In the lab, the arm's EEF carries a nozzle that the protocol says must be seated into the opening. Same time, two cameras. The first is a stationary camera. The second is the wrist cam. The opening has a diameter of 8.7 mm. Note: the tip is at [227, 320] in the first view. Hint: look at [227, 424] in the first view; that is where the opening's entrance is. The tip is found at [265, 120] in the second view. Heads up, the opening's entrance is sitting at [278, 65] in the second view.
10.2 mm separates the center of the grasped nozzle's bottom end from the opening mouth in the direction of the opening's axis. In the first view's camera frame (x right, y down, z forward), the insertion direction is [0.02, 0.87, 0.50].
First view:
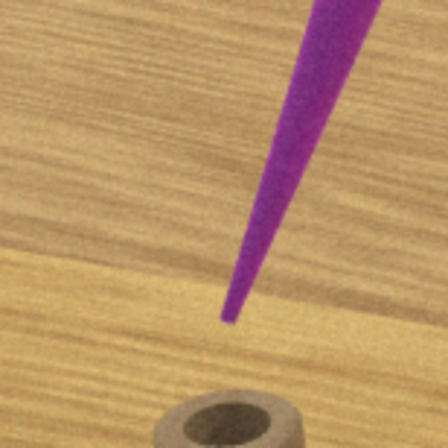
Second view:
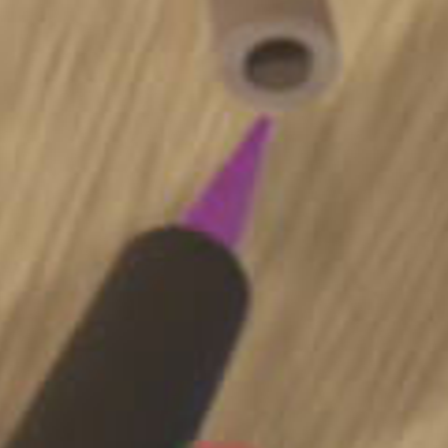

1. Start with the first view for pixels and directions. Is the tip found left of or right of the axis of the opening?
right
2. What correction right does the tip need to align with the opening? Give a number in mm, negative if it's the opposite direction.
-1
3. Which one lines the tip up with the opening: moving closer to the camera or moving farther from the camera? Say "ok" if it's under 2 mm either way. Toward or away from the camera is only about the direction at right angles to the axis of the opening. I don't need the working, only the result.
closer
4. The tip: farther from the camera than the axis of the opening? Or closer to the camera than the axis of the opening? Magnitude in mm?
3 mm farther
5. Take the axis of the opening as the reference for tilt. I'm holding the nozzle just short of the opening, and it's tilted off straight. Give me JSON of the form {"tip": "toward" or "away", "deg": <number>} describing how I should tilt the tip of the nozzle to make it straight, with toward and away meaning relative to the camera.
{"tip": "away", "deg": 9}
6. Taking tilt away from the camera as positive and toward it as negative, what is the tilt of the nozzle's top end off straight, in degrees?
+9°
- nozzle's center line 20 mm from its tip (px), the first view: [296, 135]
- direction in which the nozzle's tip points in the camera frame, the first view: [-0.38, 0.89, 0.25]
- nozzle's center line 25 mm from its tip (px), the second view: [227, 196]
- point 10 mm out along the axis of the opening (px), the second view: [289, 120]
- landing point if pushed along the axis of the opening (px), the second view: [255, 63]
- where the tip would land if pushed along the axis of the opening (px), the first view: [237, 410]
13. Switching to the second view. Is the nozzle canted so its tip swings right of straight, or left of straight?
Right
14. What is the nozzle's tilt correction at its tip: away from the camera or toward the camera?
The tip needs 25° toward the camera.
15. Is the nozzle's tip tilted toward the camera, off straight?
No.
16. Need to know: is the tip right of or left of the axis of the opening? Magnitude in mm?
3 mm left
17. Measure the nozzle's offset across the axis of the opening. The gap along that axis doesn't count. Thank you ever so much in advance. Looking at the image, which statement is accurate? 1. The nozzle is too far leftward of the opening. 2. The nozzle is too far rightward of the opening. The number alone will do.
1
